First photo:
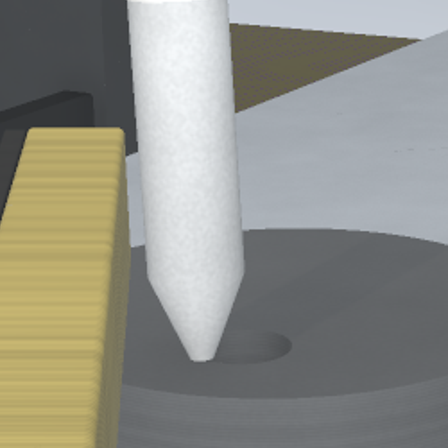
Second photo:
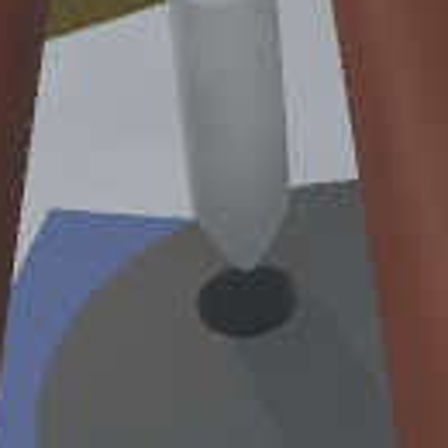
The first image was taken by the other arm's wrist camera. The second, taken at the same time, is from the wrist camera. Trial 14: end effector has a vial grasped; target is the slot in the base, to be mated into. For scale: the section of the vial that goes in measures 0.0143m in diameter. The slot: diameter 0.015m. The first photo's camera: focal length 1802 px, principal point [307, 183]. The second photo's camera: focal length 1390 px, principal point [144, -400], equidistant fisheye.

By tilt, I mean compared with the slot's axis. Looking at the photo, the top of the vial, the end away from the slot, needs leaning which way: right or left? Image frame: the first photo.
right

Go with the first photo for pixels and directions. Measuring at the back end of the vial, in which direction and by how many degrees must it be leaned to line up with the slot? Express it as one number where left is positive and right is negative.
-2°

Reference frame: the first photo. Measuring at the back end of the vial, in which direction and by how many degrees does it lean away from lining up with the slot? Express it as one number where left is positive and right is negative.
+2°

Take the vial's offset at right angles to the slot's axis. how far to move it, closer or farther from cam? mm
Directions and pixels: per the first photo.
farther, 5 mm

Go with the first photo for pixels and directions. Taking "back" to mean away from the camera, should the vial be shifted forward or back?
back

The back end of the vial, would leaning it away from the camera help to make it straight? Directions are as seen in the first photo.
No

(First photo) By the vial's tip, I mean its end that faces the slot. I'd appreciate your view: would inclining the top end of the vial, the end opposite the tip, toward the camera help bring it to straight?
Yes

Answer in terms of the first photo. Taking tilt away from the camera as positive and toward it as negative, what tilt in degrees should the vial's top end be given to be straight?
-4°

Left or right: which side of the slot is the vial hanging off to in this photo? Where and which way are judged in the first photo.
left
